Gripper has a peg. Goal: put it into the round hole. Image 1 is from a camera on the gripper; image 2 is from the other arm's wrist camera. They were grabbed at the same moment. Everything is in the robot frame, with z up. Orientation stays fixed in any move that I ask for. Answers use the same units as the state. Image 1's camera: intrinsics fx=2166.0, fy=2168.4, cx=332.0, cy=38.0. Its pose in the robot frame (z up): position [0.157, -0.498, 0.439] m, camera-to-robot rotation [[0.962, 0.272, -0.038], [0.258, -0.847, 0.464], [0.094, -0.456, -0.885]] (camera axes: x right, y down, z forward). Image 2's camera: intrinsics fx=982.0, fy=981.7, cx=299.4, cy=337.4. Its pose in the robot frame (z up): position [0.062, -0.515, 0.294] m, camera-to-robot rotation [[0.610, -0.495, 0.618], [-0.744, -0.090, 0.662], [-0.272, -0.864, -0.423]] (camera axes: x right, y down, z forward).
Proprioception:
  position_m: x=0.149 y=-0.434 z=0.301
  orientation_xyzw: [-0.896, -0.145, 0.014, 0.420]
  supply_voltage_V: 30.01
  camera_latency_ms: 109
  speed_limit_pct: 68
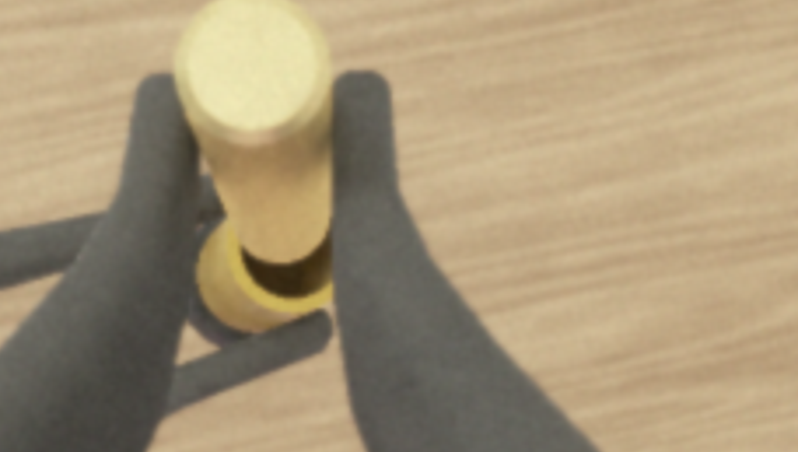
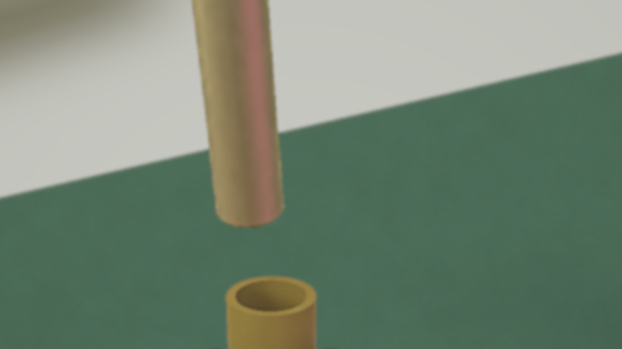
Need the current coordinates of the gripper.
x=0.149 y=-0.434 z=0.301
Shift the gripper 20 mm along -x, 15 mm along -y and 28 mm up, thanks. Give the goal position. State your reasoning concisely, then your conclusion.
Now at x=0.149 y=-0.434 z=0.301
Move by x=-0.020 y=-0.015 z=0.028
x: 0.149 - 0.020 = 0.129
y: -0.434 - 0.015 = -0.449
z: 0.301 + 0.028 = 0.329
So: x=0.129 y=-0.449 z=0.329
